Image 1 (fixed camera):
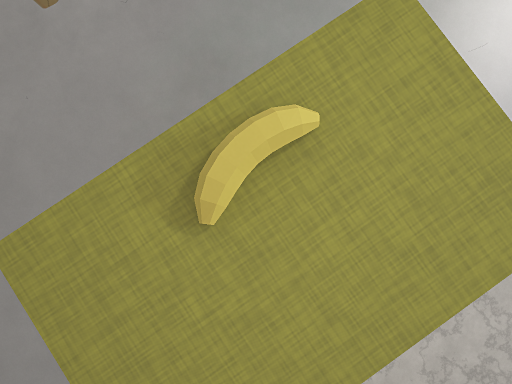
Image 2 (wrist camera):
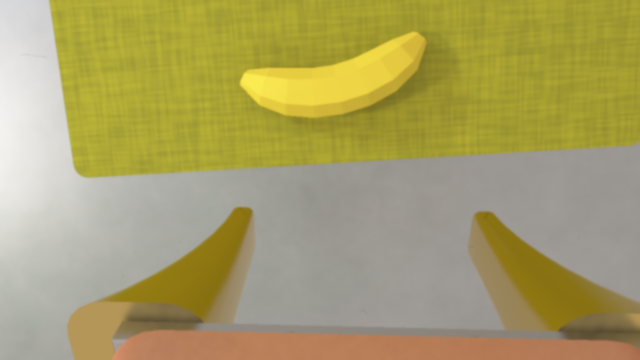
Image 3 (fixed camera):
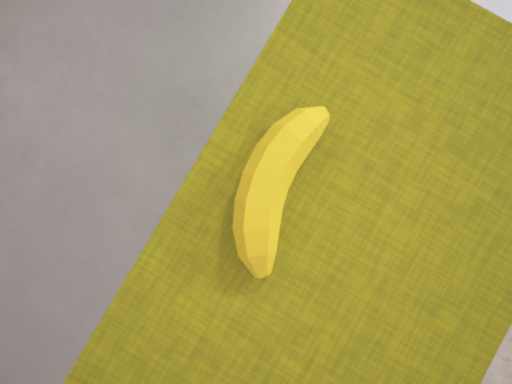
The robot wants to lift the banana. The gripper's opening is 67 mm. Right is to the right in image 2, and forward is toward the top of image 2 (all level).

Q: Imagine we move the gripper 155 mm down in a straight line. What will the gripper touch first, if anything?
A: Nothing
